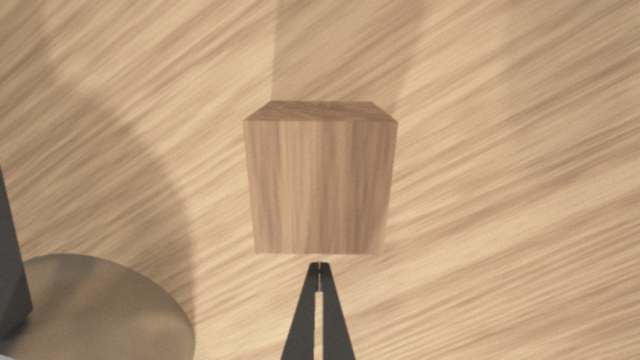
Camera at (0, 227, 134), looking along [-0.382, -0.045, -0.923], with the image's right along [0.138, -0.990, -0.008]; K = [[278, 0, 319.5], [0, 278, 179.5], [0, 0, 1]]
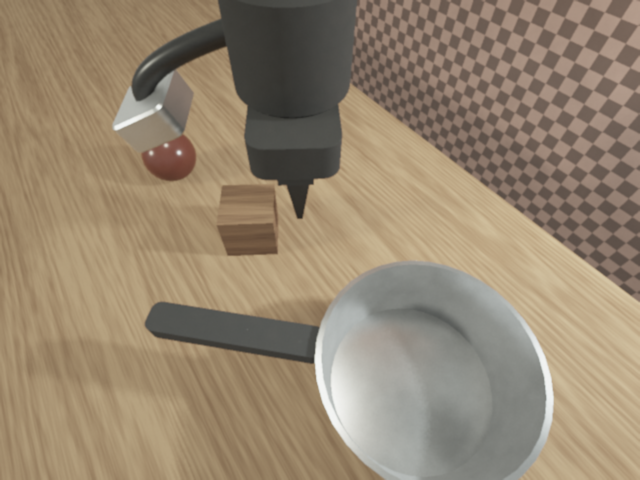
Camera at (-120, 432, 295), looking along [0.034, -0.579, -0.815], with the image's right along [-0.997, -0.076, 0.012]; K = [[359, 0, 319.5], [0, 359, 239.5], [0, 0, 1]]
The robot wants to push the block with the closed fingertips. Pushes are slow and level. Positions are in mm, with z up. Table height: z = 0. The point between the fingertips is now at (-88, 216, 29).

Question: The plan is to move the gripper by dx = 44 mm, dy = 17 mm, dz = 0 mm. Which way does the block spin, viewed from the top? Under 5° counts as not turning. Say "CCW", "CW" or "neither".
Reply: CW

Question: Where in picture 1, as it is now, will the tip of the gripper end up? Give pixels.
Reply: (293, 175)

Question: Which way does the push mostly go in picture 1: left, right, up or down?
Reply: up

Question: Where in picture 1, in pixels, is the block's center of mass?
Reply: (320, 168)

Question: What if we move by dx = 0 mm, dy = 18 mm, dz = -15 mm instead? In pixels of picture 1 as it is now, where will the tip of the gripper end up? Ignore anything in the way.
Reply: (286, 242)
